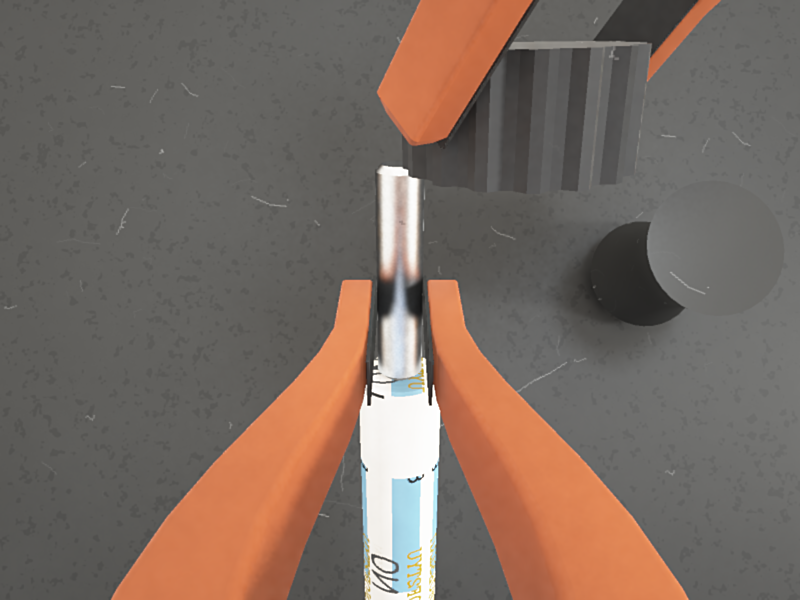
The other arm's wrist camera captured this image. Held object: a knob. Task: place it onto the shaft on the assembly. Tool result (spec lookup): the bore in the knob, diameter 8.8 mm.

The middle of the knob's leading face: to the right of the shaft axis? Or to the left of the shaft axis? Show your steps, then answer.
Leading end at [515, 166], shaft at [399, 163]
Gap along the axis ≈ 4.2 mm
Pushed straight on, it lands at [513, 196]
Its miss has a component of 113.3 px to the right
Scale that way ≈ 6.52 px/mm
Offset = 113.3 / 6.52 = 17.4 mm
Final answer: Right
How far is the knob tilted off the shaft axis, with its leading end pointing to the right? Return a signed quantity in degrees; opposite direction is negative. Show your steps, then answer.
Leading end at [515, 166]
10 mm back along its center line: [519, 88]
If it were straight, that would be at [521, 88]
The difference has a component of 1.8 px to the left
At about 7.88 px/mm, that's 1.8 / 7.88 = 0.2 mm
Its back end leans asin(0.2 / 10) = 1° that way, so its leading end points to the right
Final answer: 1
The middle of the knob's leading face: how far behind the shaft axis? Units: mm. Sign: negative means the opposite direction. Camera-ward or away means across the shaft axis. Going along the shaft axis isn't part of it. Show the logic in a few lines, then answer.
Leading end at [515, 166], shaft at [399, 163]
Gap along the axis ≈ 4.2 mm
Pushed straight on, it lands at [513, 196]
Its miss has a component of 30.3 px toward the viewer
Scale that way ≈ 1.43 px/mm
Offset = 30.3 / 1.43 = 21.2 mm
Final answer: -21.2
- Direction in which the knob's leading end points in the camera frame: [0.02, 0.92, 0.40]
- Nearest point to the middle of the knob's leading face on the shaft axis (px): [399, 138]
